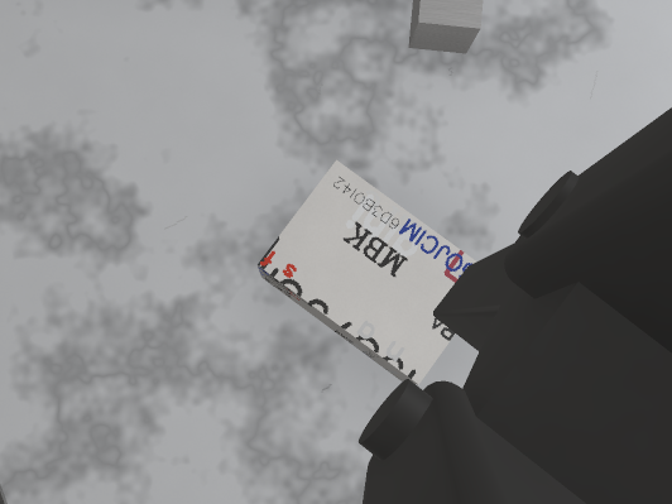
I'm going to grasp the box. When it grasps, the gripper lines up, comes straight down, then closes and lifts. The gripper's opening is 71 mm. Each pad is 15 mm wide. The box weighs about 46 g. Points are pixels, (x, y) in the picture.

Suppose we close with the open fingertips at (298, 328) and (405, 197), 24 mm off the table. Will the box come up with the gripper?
Yes.
